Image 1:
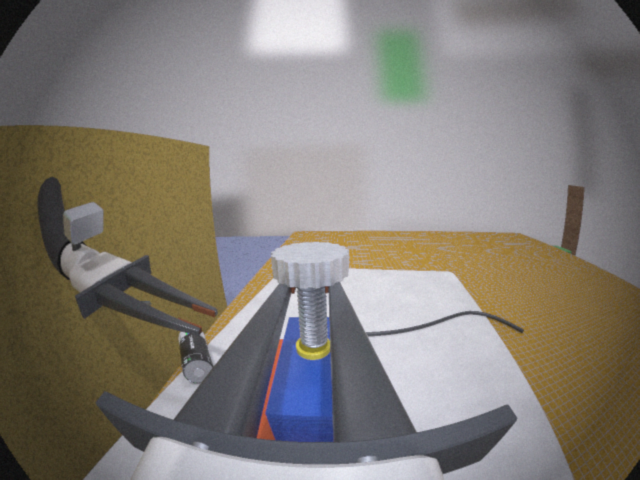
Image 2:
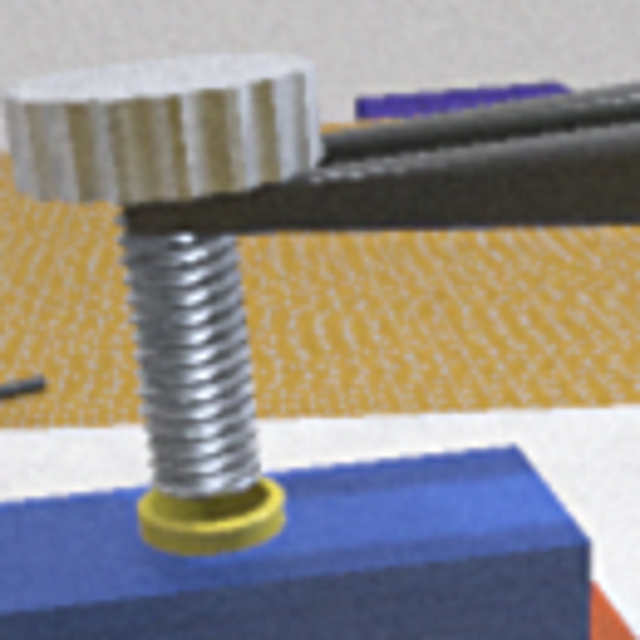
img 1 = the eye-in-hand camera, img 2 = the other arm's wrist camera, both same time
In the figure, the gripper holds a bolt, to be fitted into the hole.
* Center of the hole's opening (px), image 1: [313, 343]
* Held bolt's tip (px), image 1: [314, 339]
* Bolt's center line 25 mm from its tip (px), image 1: [312, 310]
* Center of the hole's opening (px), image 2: [209, 498]
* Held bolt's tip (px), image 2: [207, 477]
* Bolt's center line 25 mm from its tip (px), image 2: [190, 339]
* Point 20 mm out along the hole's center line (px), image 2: [198, 389]
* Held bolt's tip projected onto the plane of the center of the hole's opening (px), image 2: [209, 496]
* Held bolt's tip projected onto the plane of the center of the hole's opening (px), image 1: [314, 343]
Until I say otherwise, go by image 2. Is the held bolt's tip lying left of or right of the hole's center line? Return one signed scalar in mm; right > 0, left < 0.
0
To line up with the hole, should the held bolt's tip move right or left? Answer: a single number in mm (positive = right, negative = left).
0
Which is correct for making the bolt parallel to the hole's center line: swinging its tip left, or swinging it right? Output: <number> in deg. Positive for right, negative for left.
-1
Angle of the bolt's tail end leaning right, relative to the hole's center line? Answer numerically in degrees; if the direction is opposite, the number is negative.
-1
